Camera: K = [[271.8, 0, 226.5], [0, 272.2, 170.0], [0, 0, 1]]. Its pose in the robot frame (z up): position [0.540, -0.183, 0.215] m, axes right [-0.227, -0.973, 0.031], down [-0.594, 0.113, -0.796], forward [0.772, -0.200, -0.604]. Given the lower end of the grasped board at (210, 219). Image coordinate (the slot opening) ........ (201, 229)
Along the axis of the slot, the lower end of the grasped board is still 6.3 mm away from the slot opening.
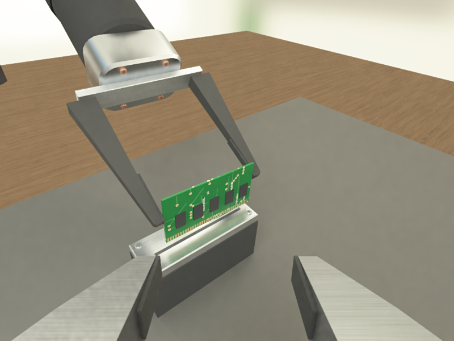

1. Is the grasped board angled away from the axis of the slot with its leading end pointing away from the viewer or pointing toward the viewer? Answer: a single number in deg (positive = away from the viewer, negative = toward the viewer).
-1
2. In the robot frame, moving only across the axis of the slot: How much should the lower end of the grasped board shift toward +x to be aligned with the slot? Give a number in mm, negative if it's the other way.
-2
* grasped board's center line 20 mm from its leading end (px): (211, 200)
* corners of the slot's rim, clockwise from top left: (155, 252), (237, 207), (239, 209), (156, 255)
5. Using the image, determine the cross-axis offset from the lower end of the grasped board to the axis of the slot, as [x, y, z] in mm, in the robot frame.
[-2.3, 7.9, 0.0]
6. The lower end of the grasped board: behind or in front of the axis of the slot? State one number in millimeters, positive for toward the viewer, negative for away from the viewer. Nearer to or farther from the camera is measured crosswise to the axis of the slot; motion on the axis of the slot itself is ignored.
-3
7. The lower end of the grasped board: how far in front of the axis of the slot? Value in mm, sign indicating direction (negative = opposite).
-3
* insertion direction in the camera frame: [-0.03, 0.80, 0.60]
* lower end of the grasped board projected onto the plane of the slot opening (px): (210, 225)
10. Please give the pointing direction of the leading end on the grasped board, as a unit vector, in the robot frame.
[-0.02, 0.04, -1.00]
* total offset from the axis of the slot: 8 mm
